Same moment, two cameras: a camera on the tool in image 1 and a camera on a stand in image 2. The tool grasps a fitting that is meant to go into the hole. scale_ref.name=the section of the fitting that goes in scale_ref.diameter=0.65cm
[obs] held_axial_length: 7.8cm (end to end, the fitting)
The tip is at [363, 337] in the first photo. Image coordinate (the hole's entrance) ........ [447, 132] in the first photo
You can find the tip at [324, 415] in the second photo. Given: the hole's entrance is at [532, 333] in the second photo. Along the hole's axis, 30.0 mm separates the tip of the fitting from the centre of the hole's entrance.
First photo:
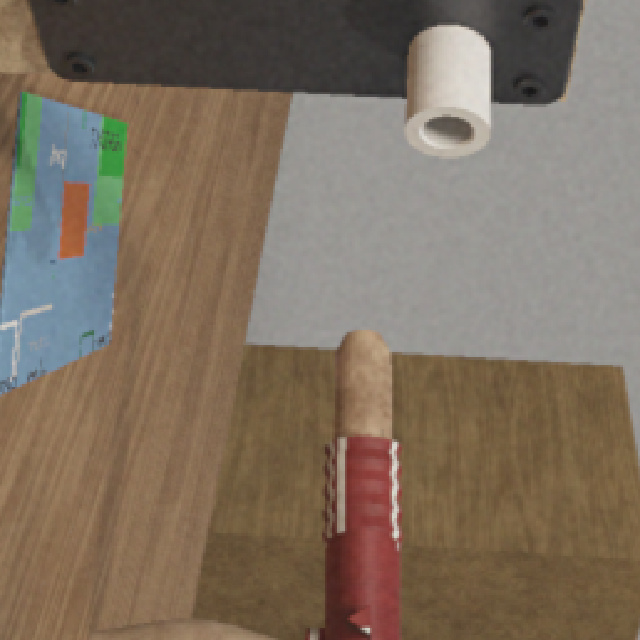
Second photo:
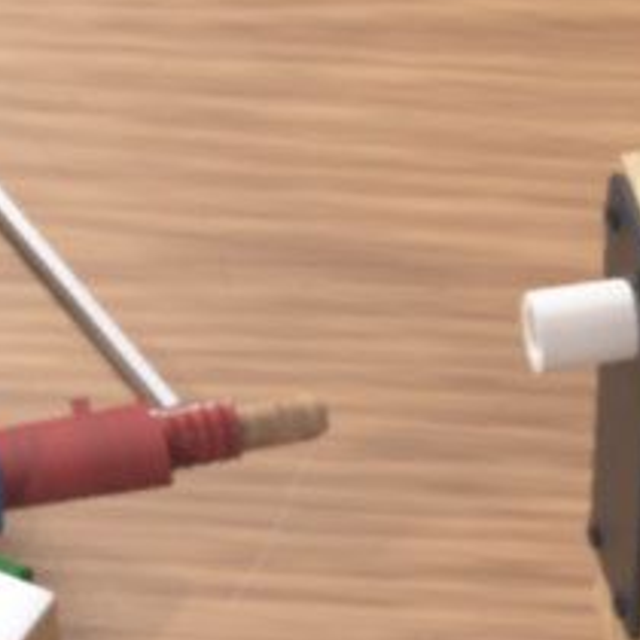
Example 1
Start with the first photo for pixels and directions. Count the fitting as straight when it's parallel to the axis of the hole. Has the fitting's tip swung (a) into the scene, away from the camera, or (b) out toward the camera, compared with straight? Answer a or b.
b
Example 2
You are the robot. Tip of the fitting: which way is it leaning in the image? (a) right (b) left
b
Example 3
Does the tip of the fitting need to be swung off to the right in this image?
Yes.
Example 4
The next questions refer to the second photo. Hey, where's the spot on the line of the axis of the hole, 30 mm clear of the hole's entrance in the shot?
[322, 364]
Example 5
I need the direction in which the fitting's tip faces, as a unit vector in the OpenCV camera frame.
[0.94, -0.16, 0.32]
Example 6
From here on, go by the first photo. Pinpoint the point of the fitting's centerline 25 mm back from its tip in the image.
[362, 563]
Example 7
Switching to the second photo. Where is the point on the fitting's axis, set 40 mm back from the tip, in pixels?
[40, 463]
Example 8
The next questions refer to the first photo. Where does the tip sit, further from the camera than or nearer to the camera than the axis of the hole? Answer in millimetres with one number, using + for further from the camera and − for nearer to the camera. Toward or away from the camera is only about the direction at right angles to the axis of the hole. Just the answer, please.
0
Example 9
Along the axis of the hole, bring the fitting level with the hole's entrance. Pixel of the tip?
[377, 131]
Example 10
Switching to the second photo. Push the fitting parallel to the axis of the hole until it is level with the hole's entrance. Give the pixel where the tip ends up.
[531, 383]
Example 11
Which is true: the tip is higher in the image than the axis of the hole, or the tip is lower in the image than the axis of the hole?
lower
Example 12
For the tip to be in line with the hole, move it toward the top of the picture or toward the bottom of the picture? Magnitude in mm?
up, 7 mm
